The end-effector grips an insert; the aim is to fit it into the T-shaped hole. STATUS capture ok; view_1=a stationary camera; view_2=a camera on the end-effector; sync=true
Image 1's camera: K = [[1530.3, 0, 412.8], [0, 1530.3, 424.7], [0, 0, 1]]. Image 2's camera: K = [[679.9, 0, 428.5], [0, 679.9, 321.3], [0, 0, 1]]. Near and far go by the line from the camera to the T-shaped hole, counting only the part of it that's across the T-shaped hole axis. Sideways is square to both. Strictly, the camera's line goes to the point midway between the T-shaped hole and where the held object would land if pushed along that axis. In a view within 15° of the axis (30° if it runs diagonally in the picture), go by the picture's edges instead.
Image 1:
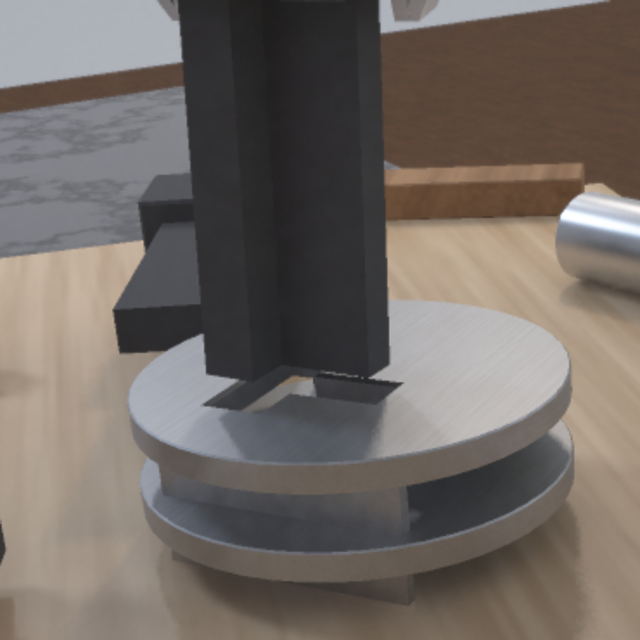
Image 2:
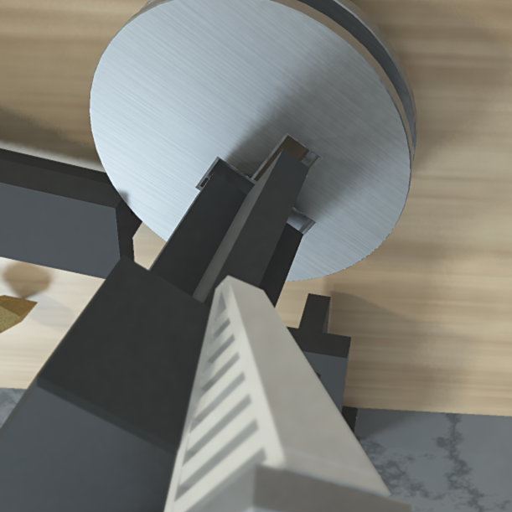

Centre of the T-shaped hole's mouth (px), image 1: x=316, y=384
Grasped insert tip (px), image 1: x=312, y=361
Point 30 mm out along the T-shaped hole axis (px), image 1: x=302, y=246
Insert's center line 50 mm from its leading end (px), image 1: x=300, y=121
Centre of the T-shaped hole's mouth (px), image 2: x=273, y=184
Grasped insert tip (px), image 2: x=267, y=194
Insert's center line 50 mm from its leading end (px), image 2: x=216, y=298
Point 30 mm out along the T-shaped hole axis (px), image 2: x=248, y=244
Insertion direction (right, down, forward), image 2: [0.06, -0.69, 0.72]
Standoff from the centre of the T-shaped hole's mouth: 5.0 mm
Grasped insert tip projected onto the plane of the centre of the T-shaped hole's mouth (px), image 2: x=271, y=185
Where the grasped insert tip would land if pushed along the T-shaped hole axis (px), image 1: x=314, y=383

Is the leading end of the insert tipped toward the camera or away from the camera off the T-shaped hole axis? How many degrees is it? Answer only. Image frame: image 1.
Toward, 1 degree

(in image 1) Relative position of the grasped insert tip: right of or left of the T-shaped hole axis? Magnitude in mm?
Left, 0.3 mm

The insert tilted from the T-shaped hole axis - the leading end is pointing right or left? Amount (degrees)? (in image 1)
Left, 3 degrees

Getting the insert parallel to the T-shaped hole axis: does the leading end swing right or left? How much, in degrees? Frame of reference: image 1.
Right, 3 degrees

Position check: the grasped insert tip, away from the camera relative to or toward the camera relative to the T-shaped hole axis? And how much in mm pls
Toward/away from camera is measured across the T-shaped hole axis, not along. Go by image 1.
Away, 0.5 mm
